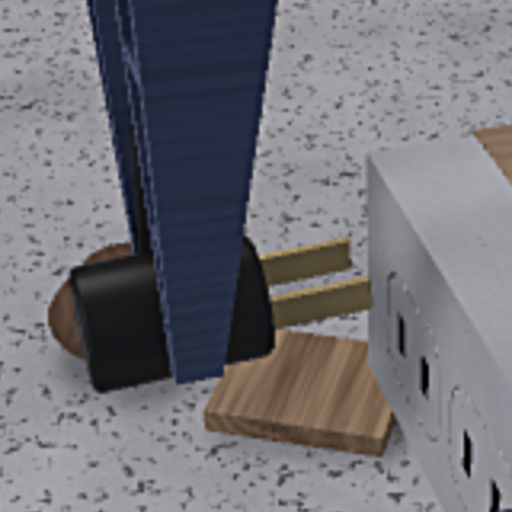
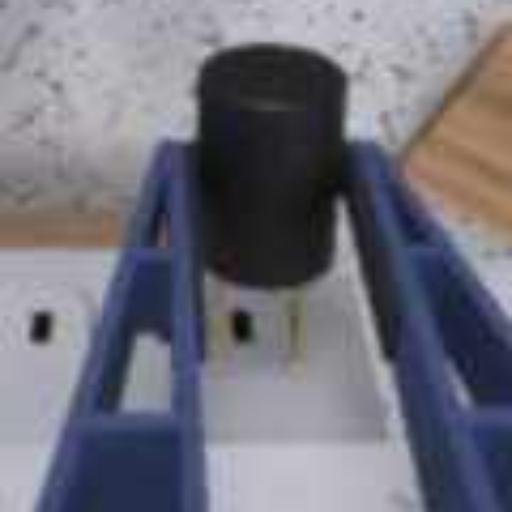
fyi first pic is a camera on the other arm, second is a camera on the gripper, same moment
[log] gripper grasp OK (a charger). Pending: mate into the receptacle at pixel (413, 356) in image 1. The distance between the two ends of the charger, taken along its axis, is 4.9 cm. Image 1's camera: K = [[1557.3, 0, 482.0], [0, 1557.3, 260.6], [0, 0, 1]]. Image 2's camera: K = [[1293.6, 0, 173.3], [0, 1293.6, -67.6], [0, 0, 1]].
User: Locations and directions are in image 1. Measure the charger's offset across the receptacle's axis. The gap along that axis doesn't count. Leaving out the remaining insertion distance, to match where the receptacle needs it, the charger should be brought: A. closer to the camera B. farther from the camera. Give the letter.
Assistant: B

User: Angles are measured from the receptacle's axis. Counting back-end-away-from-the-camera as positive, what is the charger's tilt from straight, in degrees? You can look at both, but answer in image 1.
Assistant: 2 degrees

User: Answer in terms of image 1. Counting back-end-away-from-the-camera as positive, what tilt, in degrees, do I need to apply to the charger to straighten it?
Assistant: -2 degrees

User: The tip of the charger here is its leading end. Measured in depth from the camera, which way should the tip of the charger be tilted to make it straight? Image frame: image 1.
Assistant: Away from the camera

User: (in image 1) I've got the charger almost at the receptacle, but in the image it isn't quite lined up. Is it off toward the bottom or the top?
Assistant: top

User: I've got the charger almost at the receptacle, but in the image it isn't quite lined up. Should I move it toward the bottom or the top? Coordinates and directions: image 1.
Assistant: bottom
